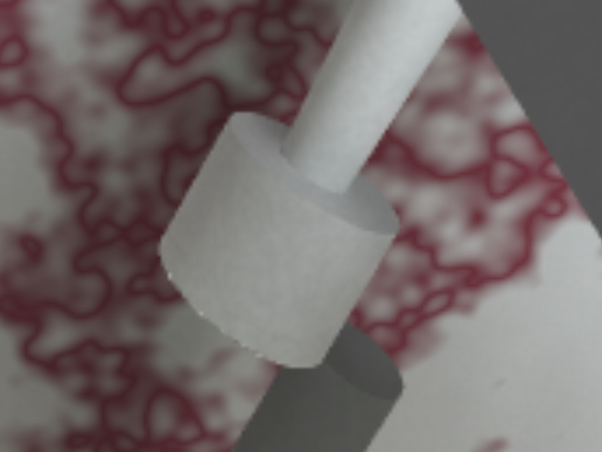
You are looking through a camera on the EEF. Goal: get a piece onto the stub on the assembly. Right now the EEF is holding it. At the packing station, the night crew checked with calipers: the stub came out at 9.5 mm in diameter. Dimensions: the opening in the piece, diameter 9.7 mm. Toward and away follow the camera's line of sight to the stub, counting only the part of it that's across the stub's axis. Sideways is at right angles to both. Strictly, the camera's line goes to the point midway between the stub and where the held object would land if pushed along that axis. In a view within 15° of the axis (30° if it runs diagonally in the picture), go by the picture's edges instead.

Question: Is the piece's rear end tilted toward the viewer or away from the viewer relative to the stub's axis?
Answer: Away
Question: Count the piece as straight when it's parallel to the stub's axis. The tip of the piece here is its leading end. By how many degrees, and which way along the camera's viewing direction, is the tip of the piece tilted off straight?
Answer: 6° toward the camera
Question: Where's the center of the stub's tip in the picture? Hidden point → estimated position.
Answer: (355, 355)
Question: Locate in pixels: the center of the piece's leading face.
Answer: (238, 299)
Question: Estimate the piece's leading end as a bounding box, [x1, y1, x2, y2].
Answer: [158, 235, 322, 370]
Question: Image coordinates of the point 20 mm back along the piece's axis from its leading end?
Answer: (343, 117)
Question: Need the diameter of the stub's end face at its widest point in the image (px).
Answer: 118
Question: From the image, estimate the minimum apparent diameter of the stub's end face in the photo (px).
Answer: 48
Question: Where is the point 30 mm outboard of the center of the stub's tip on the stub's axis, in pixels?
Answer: (515, 93)
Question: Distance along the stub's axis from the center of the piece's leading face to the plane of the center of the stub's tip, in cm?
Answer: 0.10 cm
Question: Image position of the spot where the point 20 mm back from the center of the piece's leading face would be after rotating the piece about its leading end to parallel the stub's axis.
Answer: (340, 124)
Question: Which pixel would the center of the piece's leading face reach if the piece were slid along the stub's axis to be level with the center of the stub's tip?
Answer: (233, 307)
